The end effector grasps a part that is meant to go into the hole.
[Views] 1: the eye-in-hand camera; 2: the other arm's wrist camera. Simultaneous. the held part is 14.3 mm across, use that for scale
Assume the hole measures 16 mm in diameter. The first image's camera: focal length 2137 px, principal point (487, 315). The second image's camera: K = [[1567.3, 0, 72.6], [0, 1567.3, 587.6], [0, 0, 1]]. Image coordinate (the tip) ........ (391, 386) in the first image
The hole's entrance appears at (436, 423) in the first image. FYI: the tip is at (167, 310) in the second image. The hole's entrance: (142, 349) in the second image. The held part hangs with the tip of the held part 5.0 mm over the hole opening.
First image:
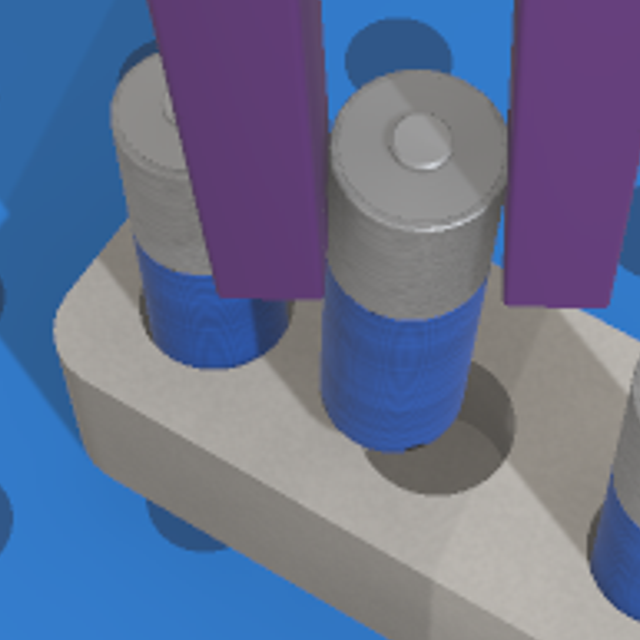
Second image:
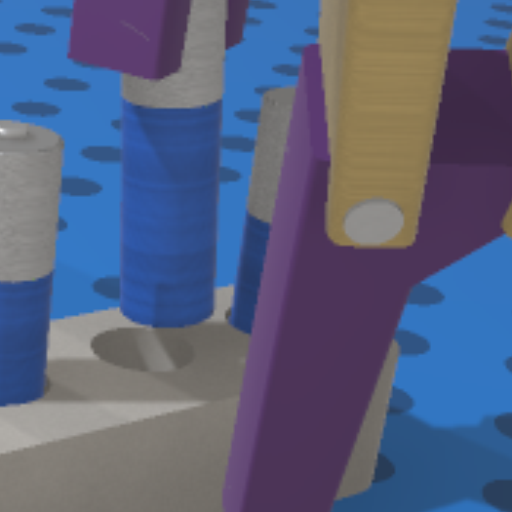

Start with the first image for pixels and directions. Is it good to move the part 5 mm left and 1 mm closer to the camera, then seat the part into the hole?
Not yet. That move goes the wrong way. Swing the part's top 2° left and 5° farther from the camera, pivoting on its tip. Shift the part 5 mm right and 1 mm closer to the camera. Then guide it straight in.
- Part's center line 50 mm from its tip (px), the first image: (421, 146)
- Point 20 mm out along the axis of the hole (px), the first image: (441, 329)
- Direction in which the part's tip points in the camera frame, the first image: [-0.09, 0.40, 0.91]
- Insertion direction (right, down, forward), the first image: [-0.04, 0.48, 0.88]
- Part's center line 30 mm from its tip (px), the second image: (171, 112)
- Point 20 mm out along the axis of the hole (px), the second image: (157, 221)
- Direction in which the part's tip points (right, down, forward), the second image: [0.01, 0.84, 0.54]
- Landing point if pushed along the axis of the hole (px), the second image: (163, 341)
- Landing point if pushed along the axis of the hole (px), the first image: (391, 408)
